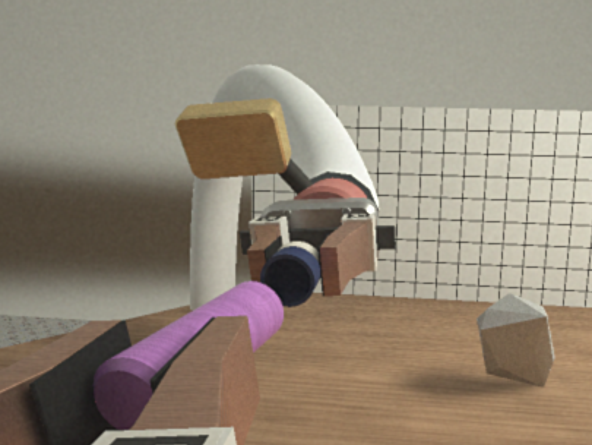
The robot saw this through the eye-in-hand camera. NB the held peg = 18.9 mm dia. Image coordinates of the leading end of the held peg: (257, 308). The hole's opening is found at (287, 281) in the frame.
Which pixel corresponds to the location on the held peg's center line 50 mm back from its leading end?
(162, 377)
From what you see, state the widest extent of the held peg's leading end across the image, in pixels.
48 px
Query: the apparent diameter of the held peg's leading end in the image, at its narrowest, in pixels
40 px
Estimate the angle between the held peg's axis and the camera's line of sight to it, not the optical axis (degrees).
32 degrees
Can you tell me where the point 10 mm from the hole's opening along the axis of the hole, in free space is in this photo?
(282, 288)
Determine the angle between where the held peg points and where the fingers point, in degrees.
10 degrees
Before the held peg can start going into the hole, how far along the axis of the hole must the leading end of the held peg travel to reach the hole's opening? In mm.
52.9 mm
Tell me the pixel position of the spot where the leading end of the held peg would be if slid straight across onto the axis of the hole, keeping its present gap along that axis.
(254, 326)
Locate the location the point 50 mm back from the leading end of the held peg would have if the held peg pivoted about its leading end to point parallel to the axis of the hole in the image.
(201, 380)
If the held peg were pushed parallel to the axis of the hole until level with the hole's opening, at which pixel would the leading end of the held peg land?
(290, 266)
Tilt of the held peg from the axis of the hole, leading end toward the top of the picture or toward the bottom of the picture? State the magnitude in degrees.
0 degrees
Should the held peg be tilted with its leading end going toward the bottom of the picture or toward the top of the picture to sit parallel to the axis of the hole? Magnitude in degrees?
0 degrees
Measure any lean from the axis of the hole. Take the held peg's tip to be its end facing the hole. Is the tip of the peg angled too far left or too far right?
Too far right
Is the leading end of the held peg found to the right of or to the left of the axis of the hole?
Right
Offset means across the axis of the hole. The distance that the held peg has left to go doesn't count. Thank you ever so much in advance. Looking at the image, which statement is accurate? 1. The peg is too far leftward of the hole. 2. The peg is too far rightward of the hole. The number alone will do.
2
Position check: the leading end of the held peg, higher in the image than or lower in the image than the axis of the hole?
Higher
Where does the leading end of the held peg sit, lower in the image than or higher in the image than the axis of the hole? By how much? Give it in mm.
Higher, 6.2 mm
